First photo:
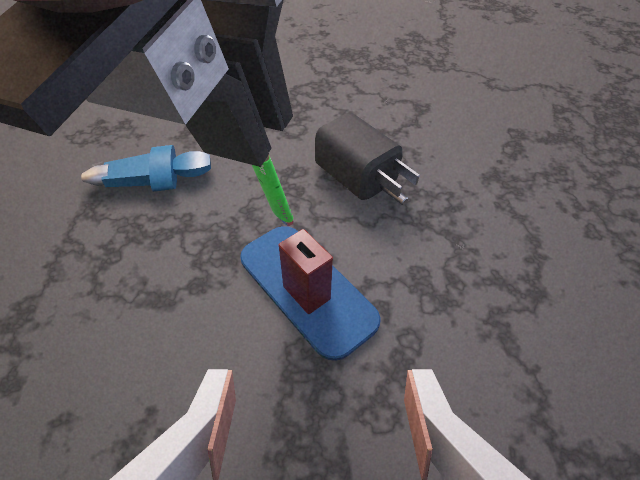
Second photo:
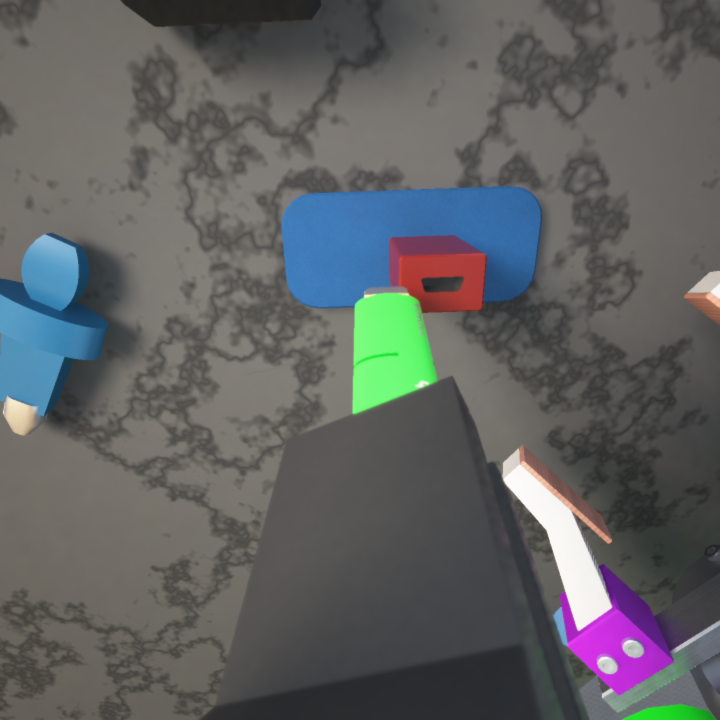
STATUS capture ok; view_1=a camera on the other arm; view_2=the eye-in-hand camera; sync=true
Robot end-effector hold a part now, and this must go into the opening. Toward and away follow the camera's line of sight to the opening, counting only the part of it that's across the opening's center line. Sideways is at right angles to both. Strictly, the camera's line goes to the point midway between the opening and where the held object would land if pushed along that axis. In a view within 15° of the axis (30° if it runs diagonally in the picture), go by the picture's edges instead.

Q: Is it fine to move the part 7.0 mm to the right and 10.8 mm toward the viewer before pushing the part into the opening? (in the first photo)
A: No. Swing the part's back end 10.4° to the right and 5.9° away from the viewer, pivoting on its leading end. Then make that move, and guide it straight in.
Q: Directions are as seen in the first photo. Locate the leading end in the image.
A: [285, 220]
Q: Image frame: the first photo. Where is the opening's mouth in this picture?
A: [305, 250]
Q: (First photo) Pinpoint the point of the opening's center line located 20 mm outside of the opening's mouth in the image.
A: [304, 216]
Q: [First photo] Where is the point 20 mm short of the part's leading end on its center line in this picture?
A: [272, 189]
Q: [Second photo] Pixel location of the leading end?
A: [385, 291]
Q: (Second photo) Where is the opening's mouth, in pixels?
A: [442, 284]
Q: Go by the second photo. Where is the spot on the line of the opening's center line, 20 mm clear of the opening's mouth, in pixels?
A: [463, 311]
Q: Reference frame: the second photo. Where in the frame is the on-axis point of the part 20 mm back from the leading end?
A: [391, 344]
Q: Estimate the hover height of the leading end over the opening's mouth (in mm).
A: 5.8
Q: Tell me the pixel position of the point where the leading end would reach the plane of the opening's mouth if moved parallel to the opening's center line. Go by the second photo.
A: [384, 285]
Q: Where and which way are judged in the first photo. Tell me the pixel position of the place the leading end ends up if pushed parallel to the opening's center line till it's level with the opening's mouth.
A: [286, 230]
